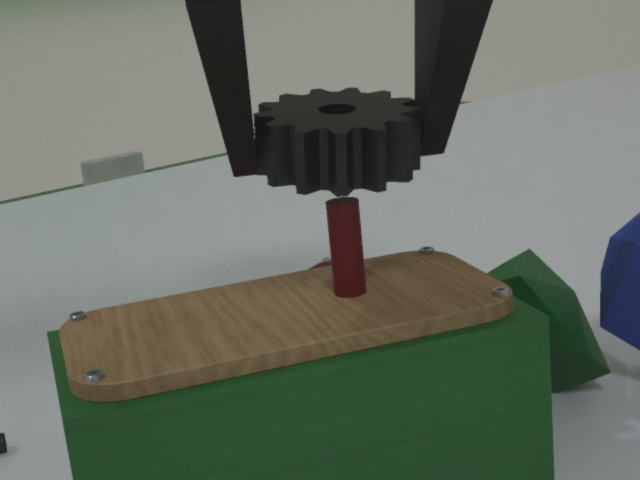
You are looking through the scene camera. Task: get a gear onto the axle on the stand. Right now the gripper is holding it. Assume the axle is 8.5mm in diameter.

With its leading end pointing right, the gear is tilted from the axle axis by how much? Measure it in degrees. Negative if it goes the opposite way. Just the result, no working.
-3.8
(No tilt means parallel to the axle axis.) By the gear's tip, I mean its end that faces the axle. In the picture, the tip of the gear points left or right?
left
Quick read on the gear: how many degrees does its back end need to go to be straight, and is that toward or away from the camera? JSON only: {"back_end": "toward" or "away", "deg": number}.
{"back_end": "away", "deg": 8.2}
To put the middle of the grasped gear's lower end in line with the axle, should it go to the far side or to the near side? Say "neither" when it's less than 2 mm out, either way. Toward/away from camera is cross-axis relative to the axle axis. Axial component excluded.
near side
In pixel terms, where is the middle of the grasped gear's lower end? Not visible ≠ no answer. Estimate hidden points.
[338, 167]
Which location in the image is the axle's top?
[342, 200]
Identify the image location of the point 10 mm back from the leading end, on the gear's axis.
[337, 130]
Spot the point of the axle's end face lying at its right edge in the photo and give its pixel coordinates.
[358, 199]
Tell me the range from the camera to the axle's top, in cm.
25.2 cm
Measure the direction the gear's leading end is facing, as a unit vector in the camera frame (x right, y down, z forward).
[0.03, 0.92, 0.40]
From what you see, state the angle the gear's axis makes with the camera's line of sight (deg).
70.7
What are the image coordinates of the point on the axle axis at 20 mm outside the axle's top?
[334, 123]
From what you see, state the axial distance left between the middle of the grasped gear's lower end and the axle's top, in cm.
0.8
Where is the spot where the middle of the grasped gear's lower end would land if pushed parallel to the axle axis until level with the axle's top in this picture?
[341, 196]
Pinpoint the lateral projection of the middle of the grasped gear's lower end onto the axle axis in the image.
[339, 171]
